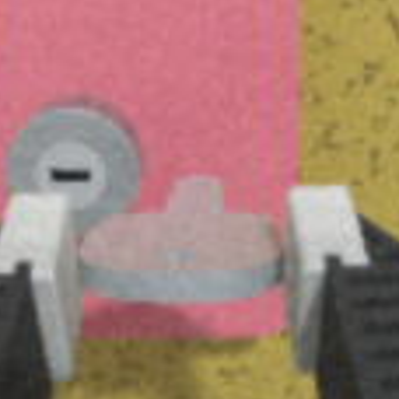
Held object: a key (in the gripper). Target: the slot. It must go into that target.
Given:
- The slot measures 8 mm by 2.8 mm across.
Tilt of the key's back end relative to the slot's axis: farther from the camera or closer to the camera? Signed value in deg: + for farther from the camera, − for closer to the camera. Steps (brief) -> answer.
If it were straight, the key would be seen about 17° from end-on
It's seen about 14° from end-on
Its back end leans 17 - 14 = 3° closer to the camera, so its leading end points farther from the camera
Answer: -3

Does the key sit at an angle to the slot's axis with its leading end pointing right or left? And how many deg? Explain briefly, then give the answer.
Leading end at [202, 182]
30 mm back along its center line: [187, 235]
If it were straight, that would be at [204, 249]
The difference has a component of 19.8 px left
At about 7.55 px/mm, that's 19.8 / 7.55 = 2.6 mm
Its back end leans asin(2.6 / 30) = 5° that way, so its leading end points right
Answer: 5° right

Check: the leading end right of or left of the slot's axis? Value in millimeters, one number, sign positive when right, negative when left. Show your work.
Leading end at [202, 182], slot at [70, 175]
Gap along the axis ≈ 18.5 mm
Pushed straight in, it lands at [201, 153]
Its miss has a component of 121.3 px right
Scale that way ≈ 5.21 px/mm
Offset = 121.3 / 5.21 = 23.3 mm
Answer: 23.3

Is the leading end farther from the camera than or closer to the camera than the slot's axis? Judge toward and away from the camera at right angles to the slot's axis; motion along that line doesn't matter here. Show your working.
Leading end at [202, 182], slot at [70, 175]
Gap along the axis ≈ 18.5 mm
Pushed straight in, it lands at [201, 153]
Its miss has a component of 54.8 px closer to the camera
Scale that way ≈ 4.98 px/mm
Offset = 54.8 / 4.98 = 11.0 mm
Answer: closer

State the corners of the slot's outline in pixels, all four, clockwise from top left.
[49, 168], [90, 168], [91, 182], [50, 182]

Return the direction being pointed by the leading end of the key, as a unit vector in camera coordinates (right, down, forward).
[0.07, -0.10, 0.99]

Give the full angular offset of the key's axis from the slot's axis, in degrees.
6
